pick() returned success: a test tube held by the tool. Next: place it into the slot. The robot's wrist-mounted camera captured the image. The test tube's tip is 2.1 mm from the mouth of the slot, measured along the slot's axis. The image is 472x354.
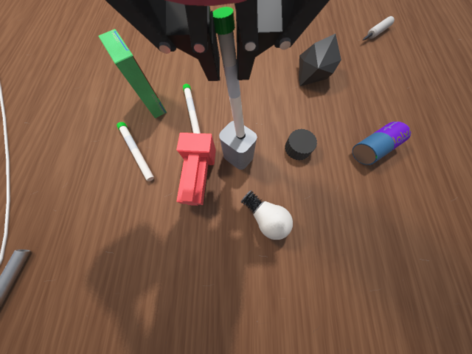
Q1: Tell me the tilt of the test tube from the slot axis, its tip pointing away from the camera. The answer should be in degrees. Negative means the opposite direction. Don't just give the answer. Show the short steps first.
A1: If it were straight, the test tube would be seen about 33° from end-on
It's seen about 40° from end-on
Its back end leans 40 - 33 = 7° further from the camera, so its tip points nearer to the camera
Final answer: -7
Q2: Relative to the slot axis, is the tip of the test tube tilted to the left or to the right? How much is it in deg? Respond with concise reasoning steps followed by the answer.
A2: Tip at (240, 134)
50 mm back along its center line: (233, 83)
If it were straight, that would be at (240, 89)
The difference has a component of 7.8 px to the left
At about 1.55 px/mm, that's 7.8 / 1.55 = 5.0 mm
Its back end leans asin(5.0 / 50) = 6° that way, so its tip points to the right
Final answer: 6 degrees right
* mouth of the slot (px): (240, 135)
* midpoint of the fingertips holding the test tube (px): (228, 68)
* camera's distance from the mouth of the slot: 16.1 cm
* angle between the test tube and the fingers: 24 degrees
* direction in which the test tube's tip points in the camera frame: [0.12, 0.42, 0.90]
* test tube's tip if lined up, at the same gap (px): (241, 133)
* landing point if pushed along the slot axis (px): (240, 135)
